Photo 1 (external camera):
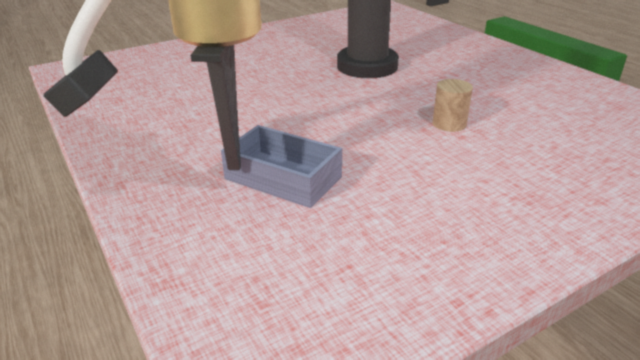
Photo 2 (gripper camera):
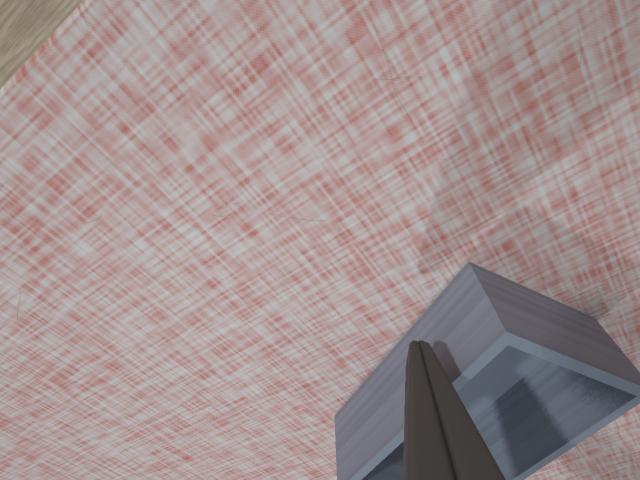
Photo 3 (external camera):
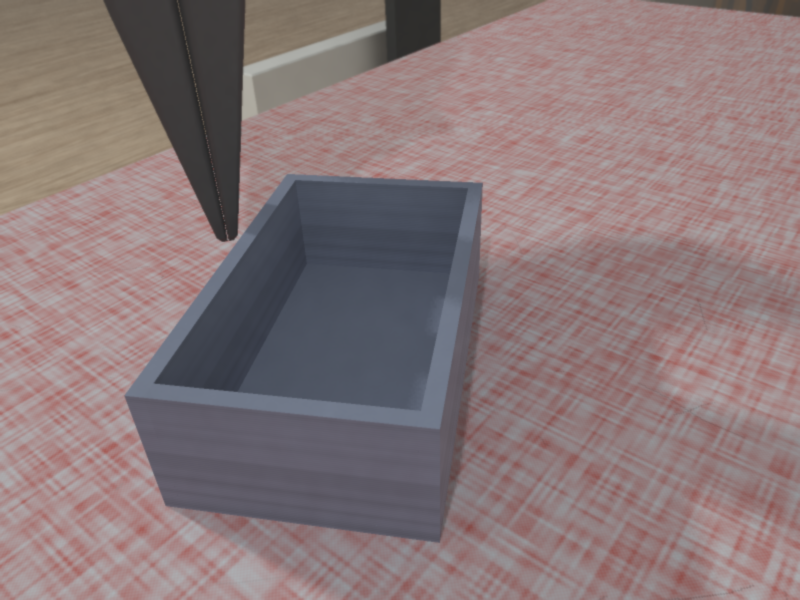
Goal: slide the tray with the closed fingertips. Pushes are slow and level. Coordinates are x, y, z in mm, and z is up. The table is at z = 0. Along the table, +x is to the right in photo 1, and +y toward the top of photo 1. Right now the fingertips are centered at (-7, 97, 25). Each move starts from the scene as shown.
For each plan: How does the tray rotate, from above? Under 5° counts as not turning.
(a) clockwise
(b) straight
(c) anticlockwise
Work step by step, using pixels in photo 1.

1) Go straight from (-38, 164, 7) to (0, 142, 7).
Center of mass: (282, 167)
Path: (215, 150) to (248, 161)
The line of the push goes through the center of mass.
That leaves almost no lever to turn it.
Answer: b

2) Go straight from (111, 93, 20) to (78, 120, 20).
Center of mass: (282, 167)
Path: (360, 175) to (324, 161)
Looking along the push, its line passes 25 mm right of the center of mass.
Pushing on the right turns it counterclockwise.
Answer: c

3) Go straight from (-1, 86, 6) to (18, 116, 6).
Center of mass: (282, 167)
Path: (240, 193) to (264, 175)
Looking along the push, its line passes 13 mm left of the center of mass.
Pushing on the left turns it clockwise.
Answer: a

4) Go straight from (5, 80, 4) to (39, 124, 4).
Center of mass: (282, 167)
Path: (247, 198) to (286, 172)
The line of the push goes through the center of mass.
That leaves almost no lever to turn it.
Answer: b

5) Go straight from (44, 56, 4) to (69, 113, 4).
Center of mass: (282, 167)
Path: (287, 213) to (315, 178)
Looking along the push, its line passes 33 mm right of the center of mass.
Pushing on the right turns it counterclockwise.
Answer: c
